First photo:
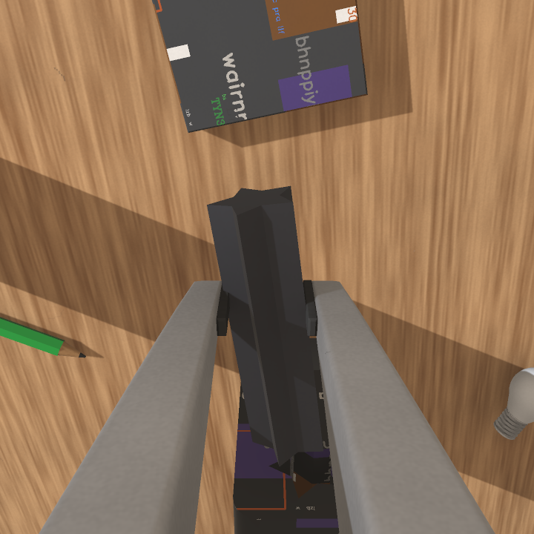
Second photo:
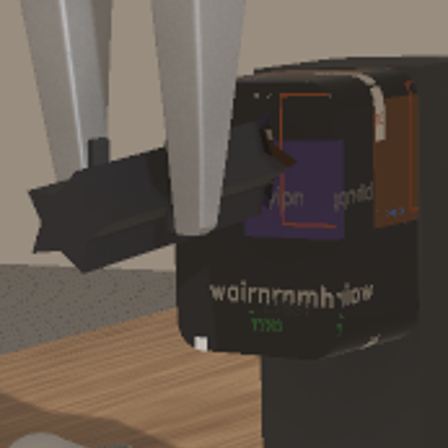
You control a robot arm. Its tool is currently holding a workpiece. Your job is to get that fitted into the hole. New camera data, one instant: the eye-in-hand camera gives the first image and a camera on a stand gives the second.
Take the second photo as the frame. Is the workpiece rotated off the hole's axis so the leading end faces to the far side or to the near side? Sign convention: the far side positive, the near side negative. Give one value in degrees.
7.4
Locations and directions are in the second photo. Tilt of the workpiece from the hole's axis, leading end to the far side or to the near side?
far side
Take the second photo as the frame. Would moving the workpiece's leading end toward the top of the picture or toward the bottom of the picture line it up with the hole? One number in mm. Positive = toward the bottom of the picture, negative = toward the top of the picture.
-1
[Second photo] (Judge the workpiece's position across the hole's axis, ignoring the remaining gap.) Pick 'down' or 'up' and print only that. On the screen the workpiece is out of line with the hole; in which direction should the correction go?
up
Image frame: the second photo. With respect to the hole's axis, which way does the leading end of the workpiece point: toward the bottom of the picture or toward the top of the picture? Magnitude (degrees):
up, 3.5°
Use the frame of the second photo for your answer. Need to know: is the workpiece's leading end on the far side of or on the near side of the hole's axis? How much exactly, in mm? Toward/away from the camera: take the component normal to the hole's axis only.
near side, 5 mm
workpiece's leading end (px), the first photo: (290,438)
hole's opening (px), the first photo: (308,465)
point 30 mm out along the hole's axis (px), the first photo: (313,378)
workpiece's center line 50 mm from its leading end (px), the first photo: (264,268)
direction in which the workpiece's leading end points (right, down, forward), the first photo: [0.14, 0.90, 0.41]
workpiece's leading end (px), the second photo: (245,168)
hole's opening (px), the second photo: (255,160)
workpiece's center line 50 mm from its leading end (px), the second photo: (113,208)
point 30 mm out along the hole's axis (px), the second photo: (163,177)
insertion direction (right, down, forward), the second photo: [0.74, -0.23, 0.63]
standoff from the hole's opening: 10 mm
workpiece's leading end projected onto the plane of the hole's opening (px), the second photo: (275,162)
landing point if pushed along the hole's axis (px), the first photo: (289,465)
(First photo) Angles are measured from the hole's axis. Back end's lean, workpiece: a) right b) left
b
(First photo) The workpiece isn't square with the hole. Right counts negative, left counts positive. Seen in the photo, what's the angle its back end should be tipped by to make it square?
-8.0°
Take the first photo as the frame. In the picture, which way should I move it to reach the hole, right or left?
right
